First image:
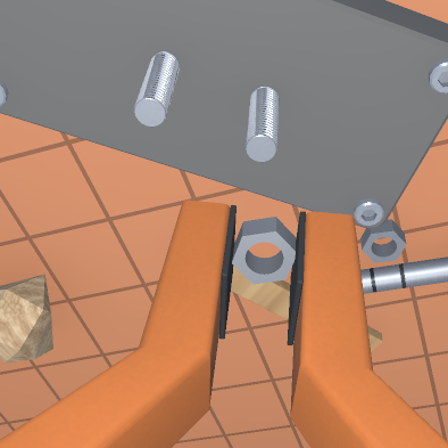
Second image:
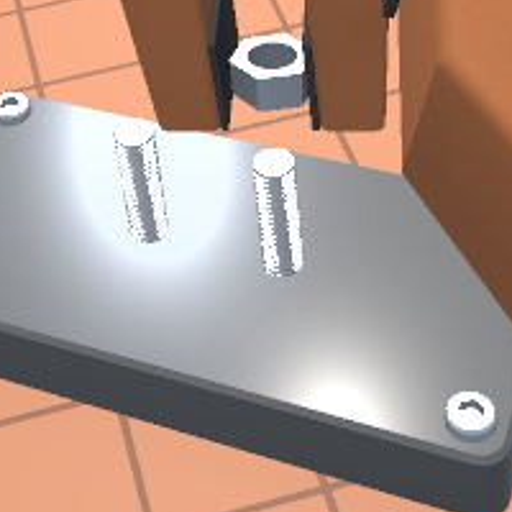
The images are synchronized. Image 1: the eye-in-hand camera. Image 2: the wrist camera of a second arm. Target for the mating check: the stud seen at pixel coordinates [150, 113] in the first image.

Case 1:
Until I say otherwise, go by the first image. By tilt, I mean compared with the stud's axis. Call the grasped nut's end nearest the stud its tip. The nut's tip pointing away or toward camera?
away

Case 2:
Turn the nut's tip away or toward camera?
toward

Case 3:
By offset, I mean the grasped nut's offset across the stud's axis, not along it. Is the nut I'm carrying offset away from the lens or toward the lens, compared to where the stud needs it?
It's offset away from the lens.

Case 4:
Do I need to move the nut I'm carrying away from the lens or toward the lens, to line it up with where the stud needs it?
I need to move it toward the lens.

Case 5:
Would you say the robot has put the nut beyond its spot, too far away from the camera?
Yes

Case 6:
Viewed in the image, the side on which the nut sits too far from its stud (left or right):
Right

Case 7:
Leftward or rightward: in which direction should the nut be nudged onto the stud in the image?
Leftward

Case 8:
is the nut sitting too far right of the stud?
yes
